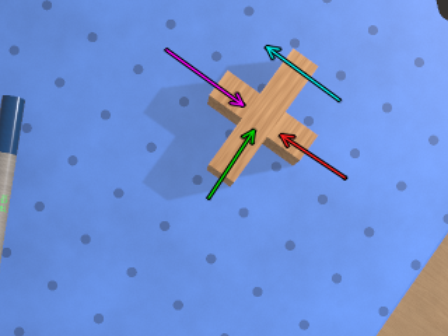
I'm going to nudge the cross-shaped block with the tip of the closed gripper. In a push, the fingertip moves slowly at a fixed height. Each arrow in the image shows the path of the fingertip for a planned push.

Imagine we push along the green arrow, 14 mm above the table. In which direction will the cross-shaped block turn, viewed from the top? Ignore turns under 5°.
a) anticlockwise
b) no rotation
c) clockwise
b
